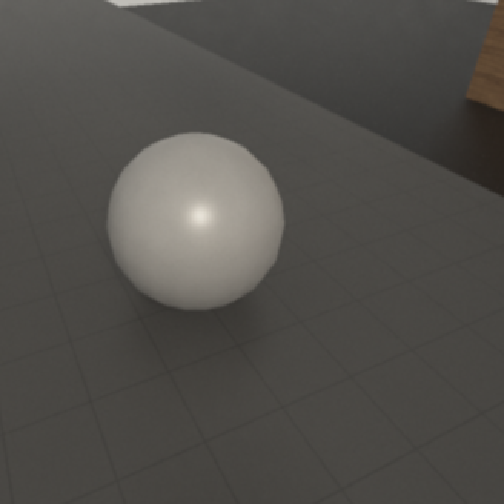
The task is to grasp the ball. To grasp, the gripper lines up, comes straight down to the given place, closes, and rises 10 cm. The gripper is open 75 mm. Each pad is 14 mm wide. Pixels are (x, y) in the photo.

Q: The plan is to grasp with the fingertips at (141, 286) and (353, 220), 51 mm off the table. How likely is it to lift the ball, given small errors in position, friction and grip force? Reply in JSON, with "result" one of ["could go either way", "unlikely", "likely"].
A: {"result": "unlikely"}
